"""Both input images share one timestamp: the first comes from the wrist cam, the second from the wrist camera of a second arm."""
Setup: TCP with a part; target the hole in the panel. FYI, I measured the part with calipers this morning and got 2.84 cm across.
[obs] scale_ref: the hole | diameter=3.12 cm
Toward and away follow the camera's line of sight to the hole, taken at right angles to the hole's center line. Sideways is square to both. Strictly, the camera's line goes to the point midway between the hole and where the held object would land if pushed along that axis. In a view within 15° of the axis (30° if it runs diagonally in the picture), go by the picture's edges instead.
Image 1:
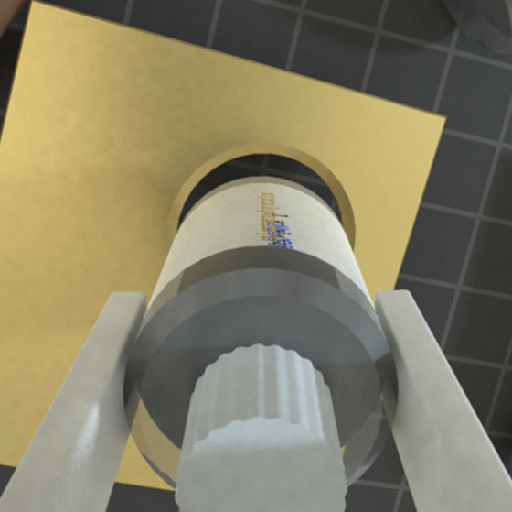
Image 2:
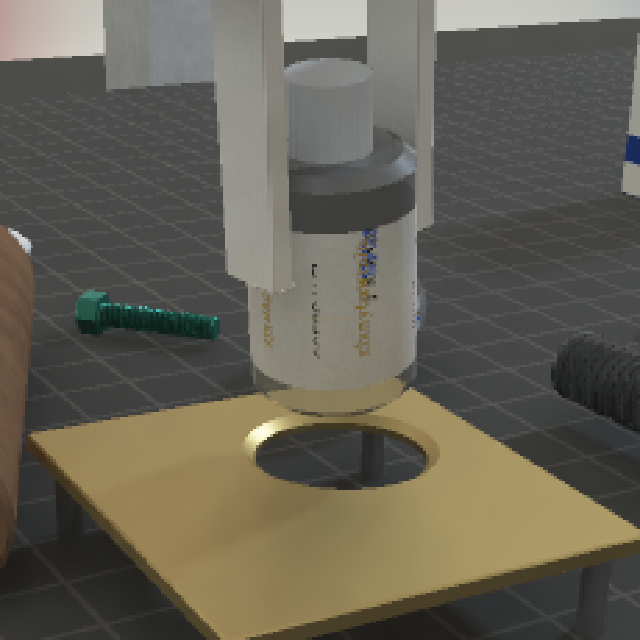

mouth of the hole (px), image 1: (262, 238)
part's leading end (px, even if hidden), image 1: (261, 258)
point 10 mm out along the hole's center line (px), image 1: (270, 254)
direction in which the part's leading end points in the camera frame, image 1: [-0.02, -0.22, 0.97]
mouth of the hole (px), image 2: (341, 448)
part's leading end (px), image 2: (334, 382)
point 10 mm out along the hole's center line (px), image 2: (343, 395)
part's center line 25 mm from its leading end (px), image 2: (331, 249)
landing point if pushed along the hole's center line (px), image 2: (332, 450)
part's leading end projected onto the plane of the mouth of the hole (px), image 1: (251, 237)
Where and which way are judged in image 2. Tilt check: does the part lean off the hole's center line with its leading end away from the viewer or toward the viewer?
away
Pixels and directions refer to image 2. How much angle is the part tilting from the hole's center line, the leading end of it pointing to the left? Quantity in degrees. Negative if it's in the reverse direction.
-3
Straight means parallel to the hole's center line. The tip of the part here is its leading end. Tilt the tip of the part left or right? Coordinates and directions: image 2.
Left
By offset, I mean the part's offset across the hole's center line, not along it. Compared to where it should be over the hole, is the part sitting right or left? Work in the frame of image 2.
left
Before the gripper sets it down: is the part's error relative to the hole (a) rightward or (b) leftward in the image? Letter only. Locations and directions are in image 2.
b
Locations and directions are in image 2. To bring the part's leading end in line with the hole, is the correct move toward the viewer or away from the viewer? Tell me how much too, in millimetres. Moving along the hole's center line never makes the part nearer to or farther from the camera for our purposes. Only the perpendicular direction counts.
away, 1.2 mm
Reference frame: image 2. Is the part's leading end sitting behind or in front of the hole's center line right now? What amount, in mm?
in front, 1.2 mm
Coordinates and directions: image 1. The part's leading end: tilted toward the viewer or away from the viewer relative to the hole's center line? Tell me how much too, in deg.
0 degrees
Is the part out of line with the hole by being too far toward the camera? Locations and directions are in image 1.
Yes
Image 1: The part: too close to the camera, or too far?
Too close
